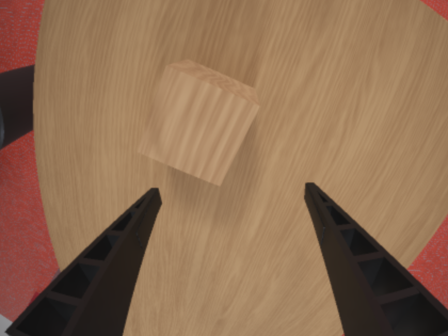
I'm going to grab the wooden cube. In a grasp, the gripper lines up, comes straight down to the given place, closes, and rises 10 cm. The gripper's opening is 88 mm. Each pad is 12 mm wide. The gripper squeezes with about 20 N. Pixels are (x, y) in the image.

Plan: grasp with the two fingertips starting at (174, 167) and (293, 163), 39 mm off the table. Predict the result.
It slips out as the fingers close.
